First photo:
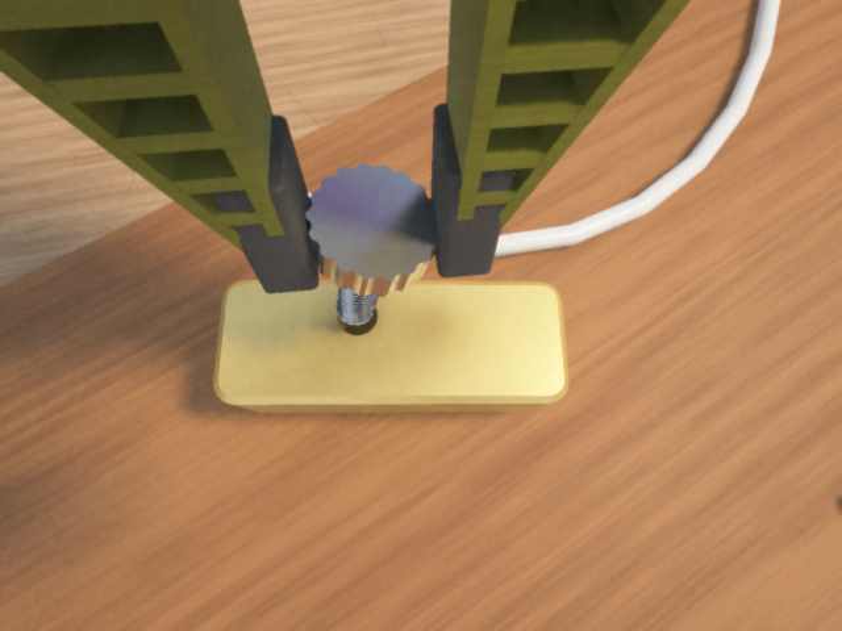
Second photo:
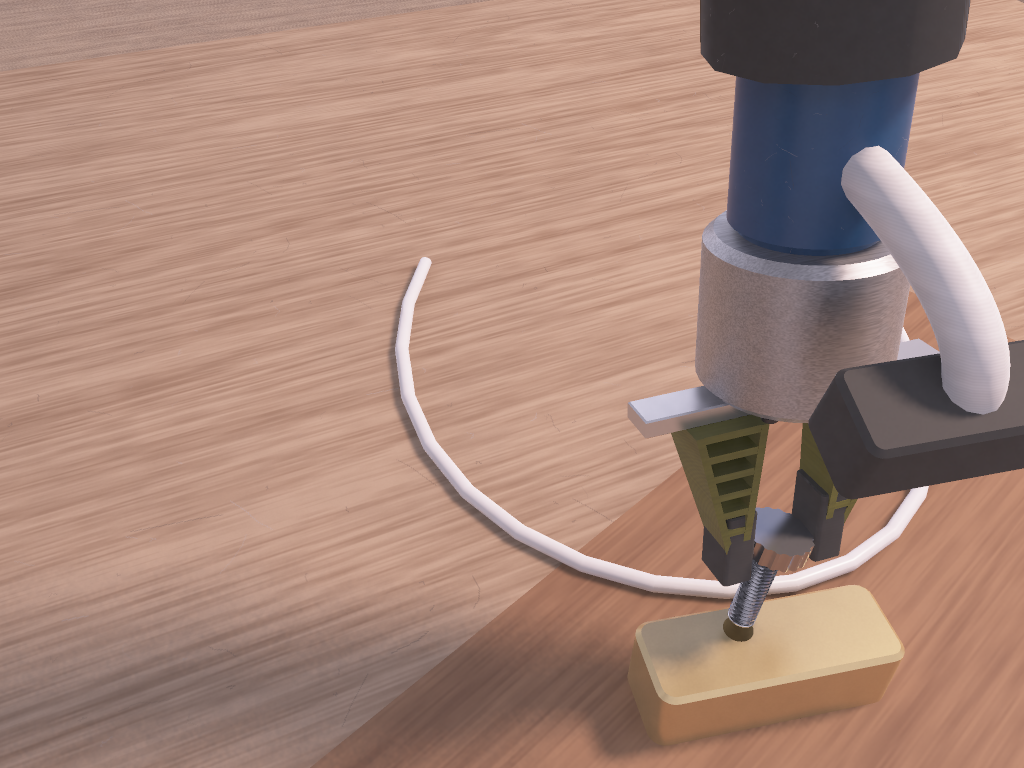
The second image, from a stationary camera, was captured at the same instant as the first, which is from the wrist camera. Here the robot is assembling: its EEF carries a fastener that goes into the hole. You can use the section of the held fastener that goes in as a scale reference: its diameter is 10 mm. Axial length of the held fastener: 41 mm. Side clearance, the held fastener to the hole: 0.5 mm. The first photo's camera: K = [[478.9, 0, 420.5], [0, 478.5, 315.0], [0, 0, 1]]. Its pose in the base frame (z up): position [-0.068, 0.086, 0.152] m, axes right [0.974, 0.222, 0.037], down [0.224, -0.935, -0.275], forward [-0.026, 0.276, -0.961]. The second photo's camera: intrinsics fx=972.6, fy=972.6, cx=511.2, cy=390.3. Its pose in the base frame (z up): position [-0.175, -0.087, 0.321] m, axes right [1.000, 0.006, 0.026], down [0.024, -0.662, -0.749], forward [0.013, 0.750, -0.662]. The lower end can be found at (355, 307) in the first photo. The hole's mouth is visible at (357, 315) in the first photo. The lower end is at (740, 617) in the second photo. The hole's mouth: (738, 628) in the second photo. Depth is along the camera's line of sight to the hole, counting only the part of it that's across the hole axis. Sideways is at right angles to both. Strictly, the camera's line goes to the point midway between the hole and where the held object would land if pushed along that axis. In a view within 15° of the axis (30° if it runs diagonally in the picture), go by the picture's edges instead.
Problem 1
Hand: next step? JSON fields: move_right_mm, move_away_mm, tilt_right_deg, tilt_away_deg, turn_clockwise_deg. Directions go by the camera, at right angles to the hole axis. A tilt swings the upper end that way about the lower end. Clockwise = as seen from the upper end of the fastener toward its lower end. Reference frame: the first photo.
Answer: {"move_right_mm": -0.1, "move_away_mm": -0.4, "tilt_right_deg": -12, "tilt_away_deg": -2, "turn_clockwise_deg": 0}

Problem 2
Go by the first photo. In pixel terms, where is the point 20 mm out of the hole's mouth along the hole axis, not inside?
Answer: (349, 291)

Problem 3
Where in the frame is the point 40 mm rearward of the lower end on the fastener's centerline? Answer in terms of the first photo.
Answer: (374, 223)

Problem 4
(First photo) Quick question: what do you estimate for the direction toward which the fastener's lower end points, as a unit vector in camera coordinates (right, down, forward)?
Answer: [-0.21, 0.36, 0.91]

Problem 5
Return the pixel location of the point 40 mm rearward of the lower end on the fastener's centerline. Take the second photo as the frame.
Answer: (777, 534)

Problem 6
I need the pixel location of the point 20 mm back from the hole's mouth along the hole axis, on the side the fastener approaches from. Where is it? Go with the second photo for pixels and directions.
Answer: (748, 594)

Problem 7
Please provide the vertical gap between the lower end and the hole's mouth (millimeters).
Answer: 6 mm

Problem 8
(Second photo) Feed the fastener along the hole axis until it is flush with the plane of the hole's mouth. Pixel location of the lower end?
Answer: (737, 627)

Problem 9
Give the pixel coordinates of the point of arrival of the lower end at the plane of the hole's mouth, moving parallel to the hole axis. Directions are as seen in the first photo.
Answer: (357, 314)
